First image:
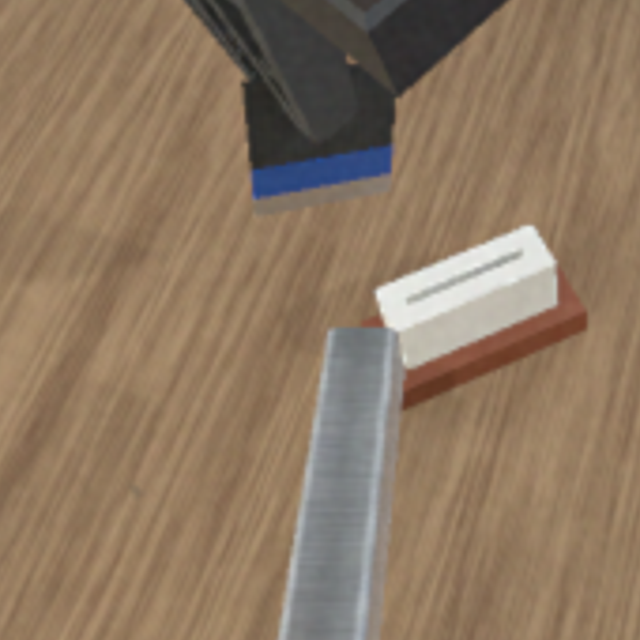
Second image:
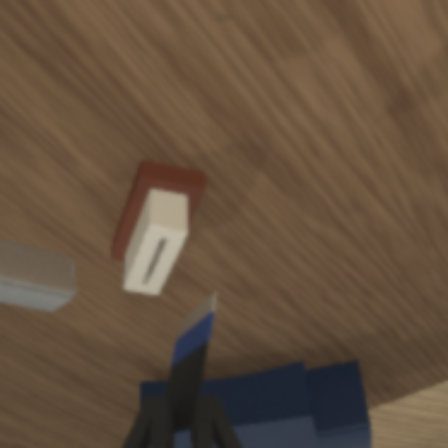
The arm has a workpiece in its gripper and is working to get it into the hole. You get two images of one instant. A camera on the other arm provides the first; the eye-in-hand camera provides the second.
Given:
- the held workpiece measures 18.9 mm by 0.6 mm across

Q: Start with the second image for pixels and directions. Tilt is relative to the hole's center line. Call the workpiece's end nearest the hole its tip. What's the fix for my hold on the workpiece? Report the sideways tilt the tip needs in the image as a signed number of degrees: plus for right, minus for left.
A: -10°
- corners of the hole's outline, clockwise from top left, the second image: (161, 238), (168, 240), (147, 286), (141, 285)
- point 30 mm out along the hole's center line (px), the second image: (151, 376)
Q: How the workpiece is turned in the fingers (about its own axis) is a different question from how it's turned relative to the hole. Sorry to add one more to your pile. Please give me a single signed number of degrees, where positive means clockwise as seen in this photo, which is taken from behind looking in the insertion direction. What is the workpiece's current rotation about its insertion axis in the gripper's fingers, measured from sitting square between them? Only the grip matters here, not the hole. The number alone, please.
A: 22
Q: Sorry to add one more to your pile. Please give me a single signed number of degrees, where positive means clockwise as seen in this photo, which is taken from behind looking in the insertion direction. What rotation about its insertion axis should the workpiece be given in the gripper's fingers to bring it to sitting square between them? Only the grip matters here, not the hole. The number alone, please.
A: -22
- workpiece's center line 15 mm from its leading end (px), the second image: (184, 378)
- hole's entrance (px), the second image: (154, 263)
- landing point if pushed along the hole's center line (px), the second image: (194, 225)
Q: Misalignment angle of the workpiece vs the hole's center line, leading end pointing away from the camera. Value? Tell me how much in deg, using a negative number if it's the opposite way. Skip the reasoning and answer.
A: -8
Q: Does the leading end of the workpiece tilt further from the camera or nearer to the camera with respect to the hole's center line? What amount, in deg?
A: 8 deg nearer
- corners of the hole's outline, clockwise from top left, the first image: (404, 296), (520, 247), (524, 254), (408, 303)
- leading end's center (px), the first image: (323, 202)
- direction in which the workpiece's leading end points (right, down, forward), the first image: [-0.17, 0.44, 0.88]
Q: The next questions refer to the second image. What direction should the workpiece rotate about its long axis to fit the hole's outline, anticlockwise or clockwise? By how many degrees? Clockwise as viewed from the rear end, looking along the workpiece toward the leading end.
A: 6 deg anticlockwise
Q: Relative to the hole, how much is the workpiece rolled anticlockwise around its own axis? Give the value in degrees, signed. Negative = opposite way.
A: -6
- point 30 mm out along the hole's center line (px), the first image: (439, 142)
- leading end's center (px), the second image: (197, 309)
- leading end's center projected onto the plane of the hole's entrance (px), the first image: (354, 293)
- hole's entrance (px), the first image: (465, 275)
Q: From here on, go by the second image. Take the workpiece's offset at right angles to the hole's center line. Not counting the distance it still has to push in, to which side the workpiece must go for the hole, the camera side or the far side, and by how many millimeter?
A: To the far side, 15 mm.
